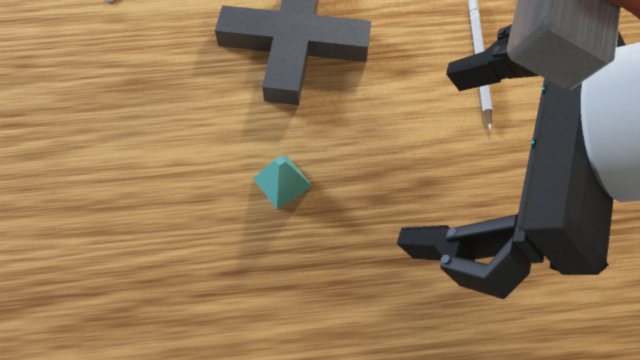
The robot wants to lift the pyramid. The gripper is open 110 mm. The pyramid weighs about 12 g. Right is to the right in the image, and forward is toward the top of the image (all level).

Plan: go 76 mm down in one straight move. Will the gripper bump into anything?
No.
